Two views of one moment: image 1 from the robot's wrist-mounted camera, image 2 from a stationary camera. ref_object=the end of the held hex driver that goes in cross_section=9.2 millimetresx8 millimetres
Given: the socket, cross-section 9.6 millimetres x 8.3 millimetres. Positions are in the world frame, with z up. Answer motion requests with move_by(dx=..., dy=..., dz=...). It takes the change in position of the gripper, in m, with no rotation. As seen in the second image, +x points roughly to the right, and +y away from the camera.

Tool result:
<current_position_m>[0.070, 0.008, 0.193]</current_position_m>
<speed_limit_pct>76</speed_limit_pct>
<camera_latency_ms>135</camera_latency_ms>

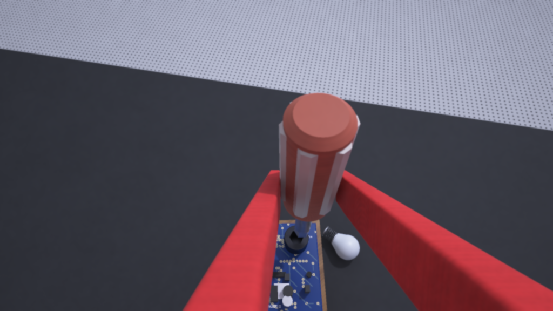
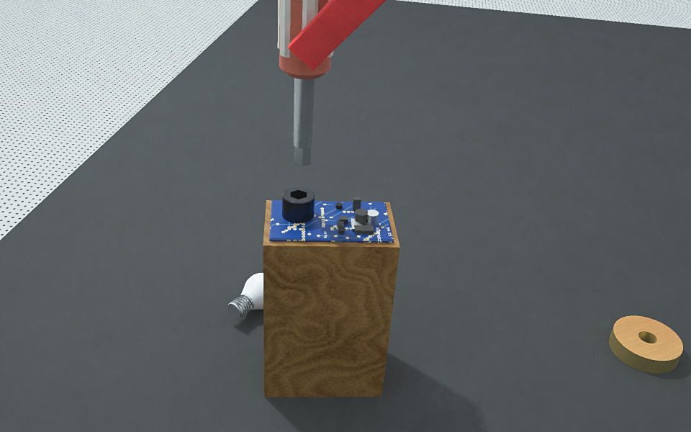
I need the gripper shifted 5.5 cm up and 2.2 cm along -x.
move_by(dx=-0.022, dy=0.000, dz=0.055)
